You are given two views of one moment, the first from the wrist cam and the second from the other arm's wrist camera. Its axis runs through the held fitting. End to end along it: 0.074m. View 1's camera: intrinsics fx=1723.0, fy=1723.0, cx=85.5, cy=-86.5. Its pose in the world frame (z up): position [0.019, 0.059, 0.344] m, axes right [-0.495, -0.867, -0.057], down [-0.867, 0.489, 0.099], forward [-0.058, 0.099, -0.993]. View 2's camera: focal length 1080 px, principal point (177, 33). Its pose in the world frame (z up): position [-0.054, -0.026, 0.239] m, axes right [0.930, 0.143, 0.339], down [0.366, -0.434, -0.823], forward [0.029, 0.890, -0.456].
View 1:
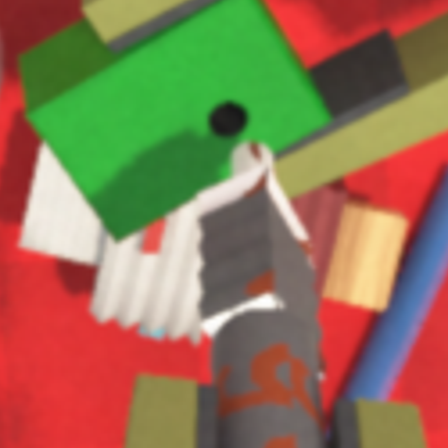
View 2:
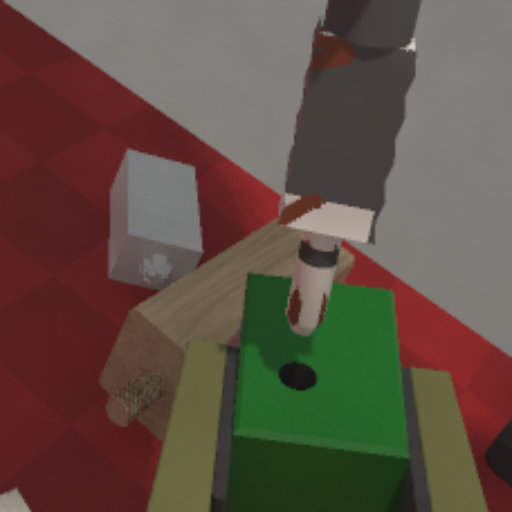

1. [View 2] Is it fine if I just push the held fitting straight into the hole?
Not yet. Swing the held fitting's tail end 4° left and 8° towards the camera, pivoting on its tip. Move the held fitting 1.1 mm away from the camera. Then guide it straight in.
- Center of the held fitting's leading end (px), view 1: (251, 152)
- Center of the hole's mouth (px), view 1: (228, 119)
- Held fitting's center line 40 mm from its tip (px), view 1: (264, 365)
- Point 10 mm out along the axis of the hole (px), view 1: (243, 161)
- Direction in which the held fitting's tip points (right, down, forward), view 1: [0.06, -0.34, 0.94]
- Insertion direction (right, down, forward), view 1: [-0.09, -0.34, 0.94]
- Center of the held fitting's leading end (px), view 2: (301, 329)
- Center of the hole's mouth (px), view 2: (297, 376)
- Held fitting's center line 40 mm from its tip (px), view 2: (371, 12)
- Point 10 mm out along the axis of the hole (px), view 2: (306, 312)
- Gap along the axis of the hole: 8.4 mm
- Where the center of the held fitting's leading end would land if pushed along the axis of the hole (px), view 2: (294, 382)
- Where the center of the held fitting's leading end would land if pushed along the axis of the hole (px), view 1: (238, 117)
